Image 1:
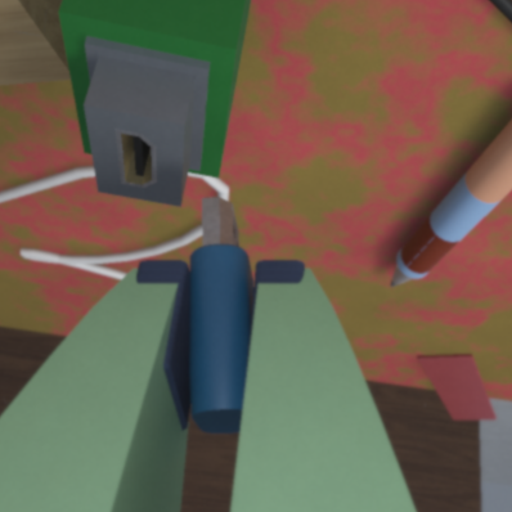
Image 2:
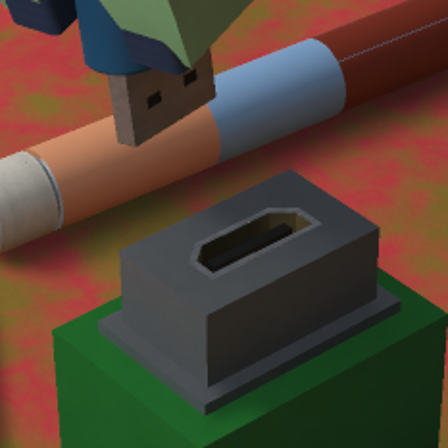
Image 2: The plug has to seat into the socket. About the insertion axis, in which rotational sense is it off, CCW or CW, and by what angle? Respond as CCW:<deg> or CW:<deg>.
CCW:12

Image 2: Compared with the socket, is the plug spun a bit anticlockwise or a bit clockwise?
anticlockwise

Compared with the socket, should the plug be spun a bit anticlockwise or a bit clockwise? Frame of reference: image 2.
clockwise

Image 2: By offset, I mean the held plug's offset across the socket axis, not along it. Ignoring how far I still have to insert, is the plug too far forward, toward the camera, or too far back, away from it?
It's too far back.

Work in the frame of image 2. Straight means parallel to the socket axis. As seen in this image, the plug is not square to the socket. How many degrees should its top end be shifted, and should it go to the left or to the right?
6 degrees, to the right

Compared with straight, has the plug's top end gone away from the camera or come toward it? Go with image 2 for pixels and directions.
Away

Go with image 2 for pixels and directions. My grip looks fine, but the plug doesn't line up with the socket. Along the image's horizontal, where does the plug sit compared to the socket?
To the left of it.
